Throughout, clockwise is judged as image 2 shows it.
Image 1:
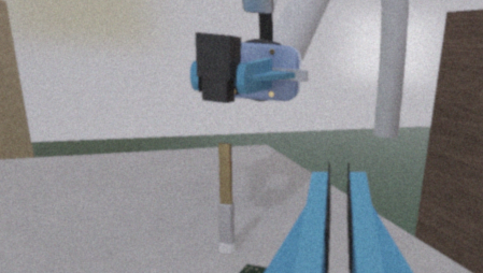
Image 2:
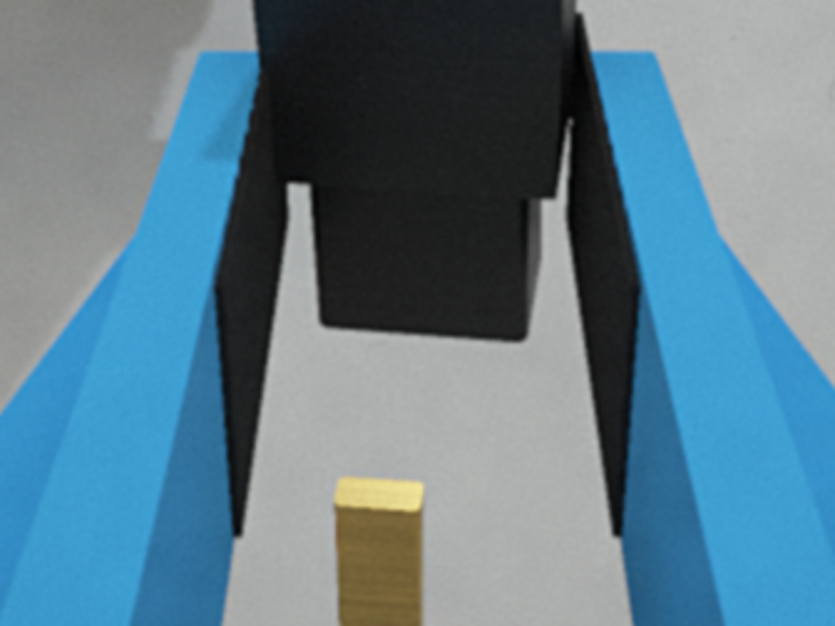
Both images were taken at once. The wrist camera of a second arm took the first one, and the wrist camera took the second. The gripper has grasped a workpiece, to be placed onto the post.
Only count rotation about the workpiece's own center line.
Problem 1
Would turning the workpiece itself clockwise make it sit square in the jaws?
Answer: No

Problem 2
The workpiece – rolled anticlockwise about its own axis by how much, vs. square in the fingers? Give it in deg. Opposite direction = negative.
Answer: -9
